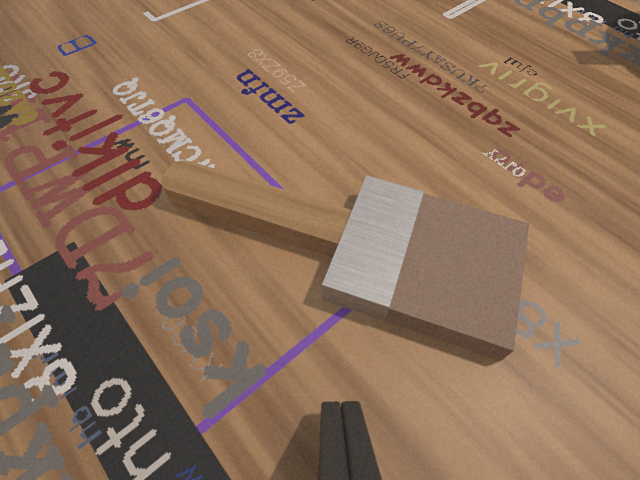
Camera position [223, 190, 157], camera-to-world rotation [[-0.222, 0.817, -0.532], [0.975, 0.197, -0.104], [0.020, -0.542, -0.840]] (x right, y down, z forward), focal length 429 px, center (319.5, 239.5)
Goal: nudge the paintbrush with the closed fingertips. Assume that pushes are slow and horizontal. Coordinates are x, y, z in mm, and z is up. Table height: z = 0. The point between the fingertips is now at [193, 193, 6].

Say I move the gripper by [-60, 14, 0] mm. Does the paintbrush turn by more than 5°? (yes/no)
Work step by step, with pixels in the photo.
The push goes from [340, 413] to [403, 266].
In the photo, it goes mostly up.
The center of mass is at [367, 241].
The push's line passes right of the center of mass.
Pushing up, right of the center of mass, turns it counterclockwise.
Answer: yes
